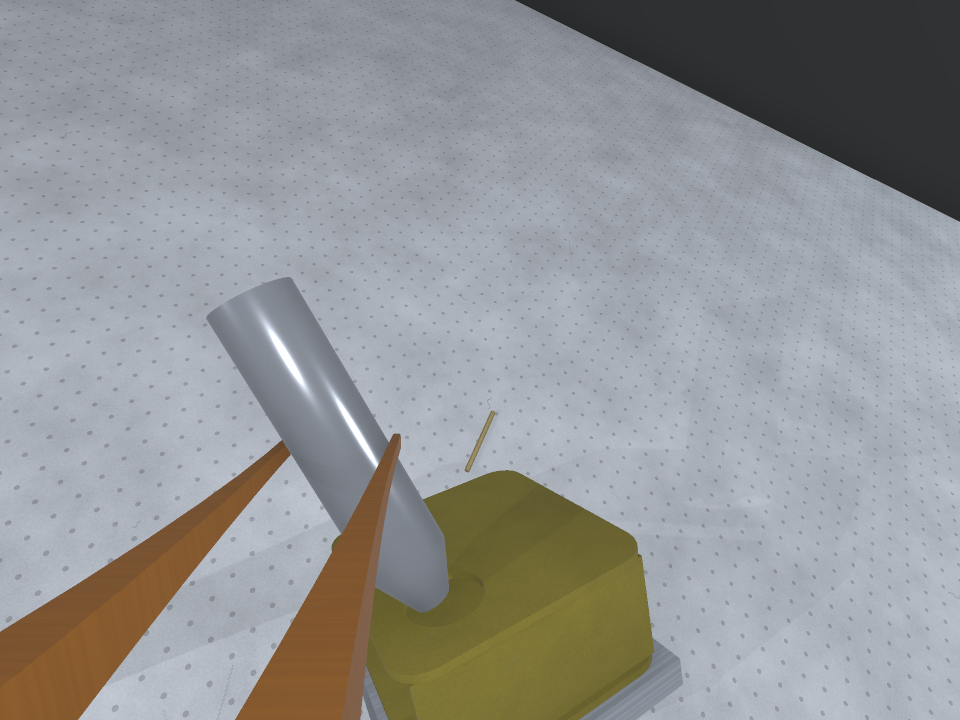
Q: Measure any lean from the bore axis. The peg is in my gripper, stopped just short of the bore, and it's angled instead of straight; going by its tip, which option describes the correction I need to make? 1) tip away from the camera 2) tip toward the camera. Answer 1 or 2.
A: 1
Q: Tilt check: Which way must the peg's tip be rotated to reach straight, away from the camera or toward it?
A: The tip must be rotated 6° away from the camera.
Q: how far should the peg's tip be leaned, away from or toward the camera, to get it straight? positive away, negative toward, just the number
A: +6°
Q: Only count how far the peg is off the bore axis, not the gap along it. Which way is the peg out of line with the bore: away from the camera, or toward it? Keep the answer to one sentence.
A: It is out of line toward the camera.
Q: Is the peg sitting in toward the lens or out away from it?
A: in
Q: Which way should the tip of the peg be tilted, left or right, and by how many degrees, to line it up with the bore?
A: Left, 17 degrees
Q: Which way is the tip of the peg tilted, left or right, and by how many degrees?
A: Right, 17 degrees
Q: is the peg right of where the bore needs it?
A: no
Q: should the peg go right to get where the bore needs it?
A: yes
